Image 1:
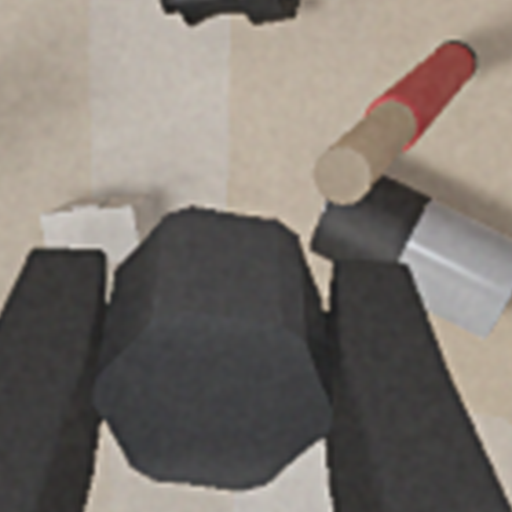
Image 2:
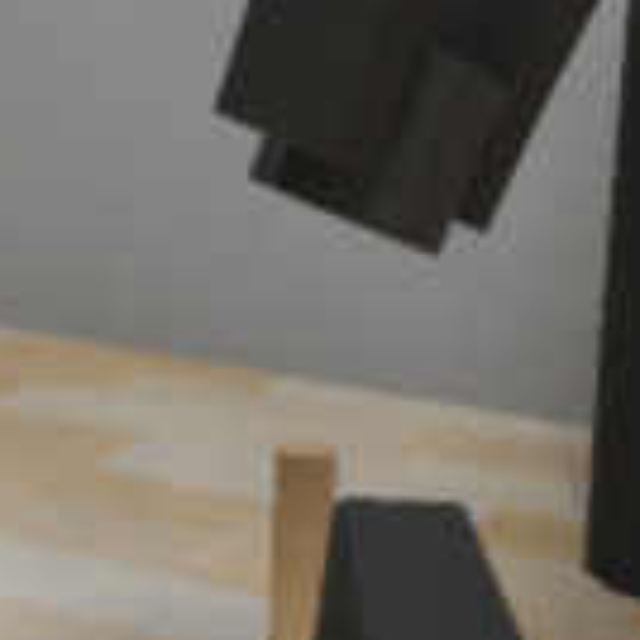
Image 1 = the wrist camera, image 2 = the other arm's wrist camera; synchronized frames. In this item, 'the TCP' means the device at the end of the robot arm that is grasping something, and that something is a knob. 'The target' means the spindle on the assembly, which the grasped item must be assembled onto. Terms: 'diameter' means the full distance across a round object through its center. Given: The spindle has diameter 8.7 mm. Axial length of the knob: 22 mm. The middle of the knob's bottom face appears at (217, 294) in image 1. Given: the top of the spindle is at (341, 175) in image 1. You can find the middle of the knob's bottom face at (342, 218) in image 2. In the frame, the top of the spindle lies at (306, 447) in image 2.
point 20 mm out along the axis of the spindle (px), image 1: (305, 212)
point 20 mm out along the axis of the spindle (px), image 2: (313, 304)
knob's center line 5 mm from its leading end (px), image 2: (357, 180)
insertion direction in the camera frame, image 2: [-0.03, 0.90, 0.44]
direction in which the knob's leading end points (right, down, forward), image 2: [-0.37, 0.89, 0.27]
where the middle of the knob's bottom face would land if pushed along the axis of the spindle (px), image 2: (329, 469)
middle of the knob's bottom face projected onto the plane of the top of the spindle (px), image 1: (291, 219)
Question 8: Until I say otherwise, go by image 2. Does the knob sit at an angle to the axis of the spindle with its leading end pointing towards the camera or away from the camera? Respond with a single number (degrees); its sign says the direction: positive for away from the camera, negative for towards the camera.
-10
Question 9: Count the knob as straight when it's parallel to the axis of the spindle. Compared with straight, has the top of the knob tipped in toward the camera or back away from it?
It has tipped 10 degrees back away from the camera.
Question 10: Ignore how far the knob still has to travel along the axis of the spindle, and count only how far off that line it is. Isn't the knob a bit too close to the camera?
Yes
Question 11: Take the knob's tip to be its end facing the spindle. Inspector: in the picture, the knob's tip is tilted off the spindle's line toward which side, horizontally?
Left
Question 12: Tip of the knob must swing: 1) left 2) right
2
